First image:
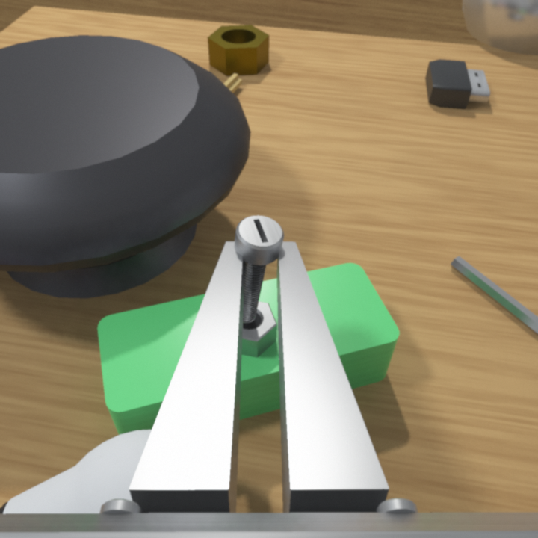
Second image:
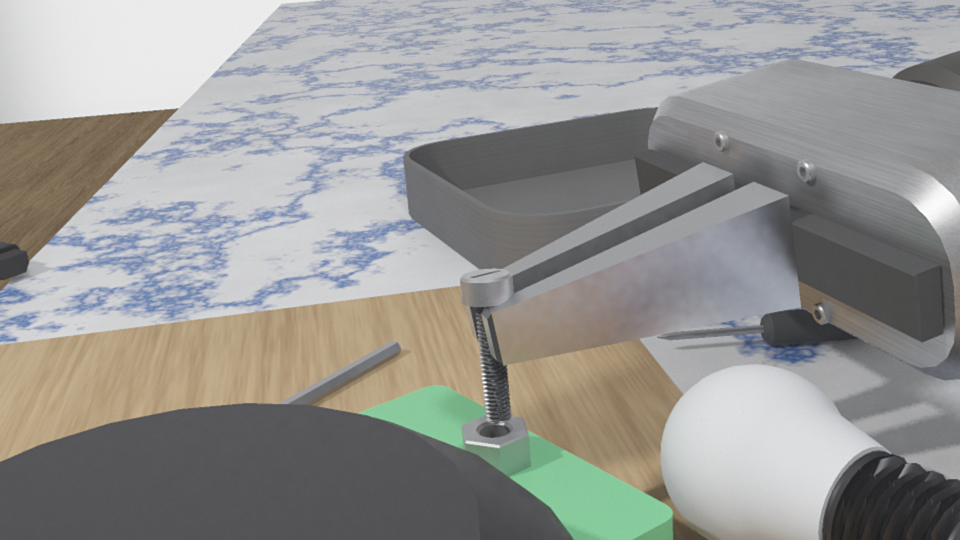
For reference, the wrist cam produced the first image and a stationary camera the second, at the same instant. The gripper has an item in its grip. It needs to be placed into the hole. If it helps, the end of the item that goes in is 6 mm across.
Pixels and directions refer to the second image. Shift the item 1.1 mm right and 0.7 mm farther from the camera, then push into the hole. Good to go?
No. That move goes the wrong way. Swing the item's top 7 degrees closer to the camera, pivoting on its tip. Shift the item 1.1 mm left and 0.7 mm farther from the camera. Then slide it straight in.
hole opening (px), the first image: (249, 318)
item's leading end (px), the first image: (245, 314)
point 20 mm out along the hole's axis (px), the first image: (248, 270)
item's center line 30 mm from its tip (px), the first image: (258, 240)
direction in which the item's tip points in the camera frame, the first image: [-0.14, 0.66, 0.74]
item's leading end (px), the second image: (498, 419)
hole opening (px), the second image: (494, 428)
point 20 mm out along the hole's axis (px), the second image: (488, 346)
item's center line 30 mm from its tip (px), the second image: (487, 288)
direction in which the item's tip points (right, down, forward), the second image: [0.09, 0.97, 0.21]
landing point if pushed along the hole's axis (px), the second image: (499, 429)
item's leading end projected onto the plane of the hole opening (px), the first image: (245, 320)

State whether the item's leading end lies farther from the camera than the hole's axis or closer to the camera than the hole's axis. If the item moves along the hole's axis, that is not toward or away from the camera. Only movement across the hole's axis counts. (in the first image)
closer

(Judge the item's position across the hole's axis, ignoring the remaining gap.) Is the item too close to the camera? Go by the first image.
Yes.
